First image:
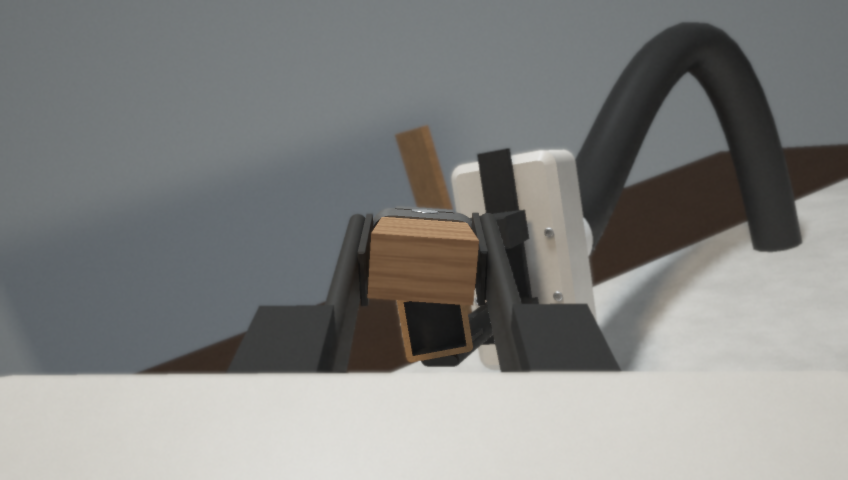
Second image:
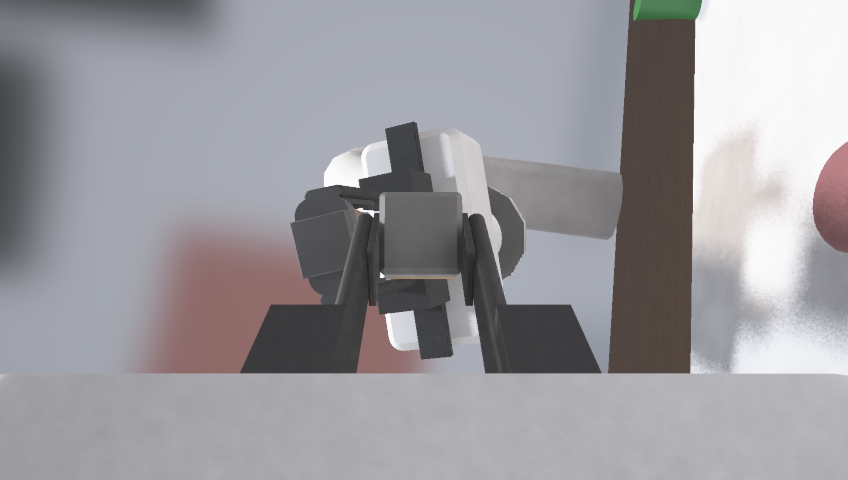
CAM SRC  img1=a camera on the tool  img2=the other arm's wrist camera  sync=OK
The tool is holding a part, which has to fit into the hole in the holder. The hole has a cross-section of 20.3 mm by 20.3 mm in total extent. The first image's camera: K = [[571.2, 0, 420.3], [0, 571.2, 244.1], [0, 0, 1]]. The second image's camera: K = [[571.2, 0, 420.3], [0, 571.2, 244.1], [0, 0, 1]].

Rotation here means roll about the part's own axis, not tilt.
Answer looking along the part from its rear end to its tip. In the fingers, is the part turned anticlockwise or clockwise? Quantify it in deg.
Clockwise, 4°
